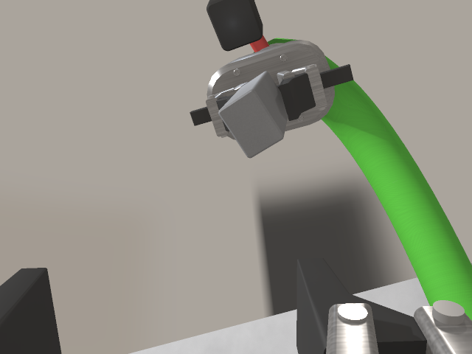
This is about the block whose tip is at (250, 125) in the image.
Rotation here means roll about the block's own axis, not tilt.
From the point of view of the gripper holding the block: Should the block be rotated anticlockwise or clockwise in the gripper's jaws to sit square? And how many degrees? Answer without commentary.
16.3° anticlockwise
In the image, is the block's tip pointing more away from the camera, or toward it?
toward
